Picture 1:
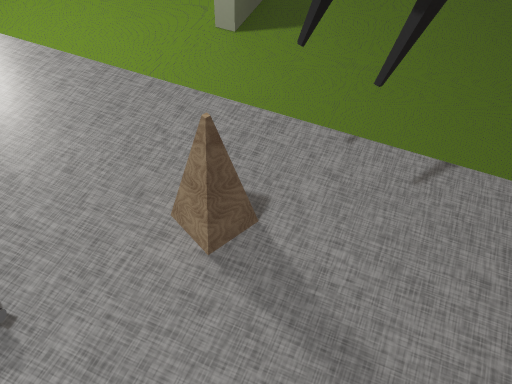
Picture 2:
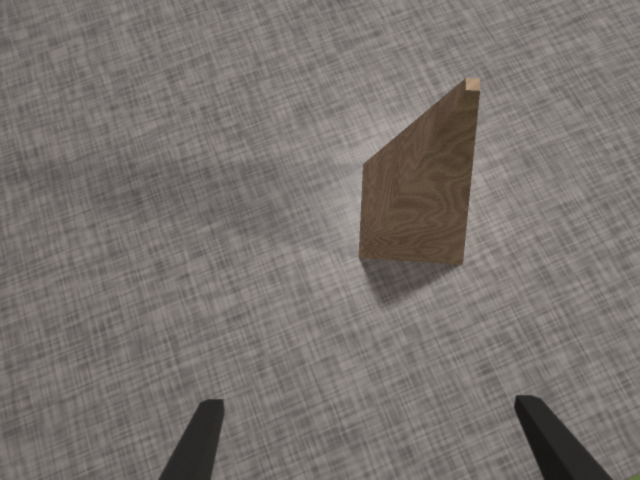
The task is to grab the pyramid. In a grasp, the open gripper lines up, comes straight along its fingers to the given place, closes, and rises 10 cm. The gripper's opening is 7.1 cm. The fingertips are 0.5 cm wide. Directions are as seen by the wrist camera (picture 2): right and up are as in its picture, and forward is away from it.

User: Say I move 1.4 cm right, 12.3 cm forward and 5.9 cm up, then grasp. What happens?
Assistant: A finger hits the pyramid on the way in.
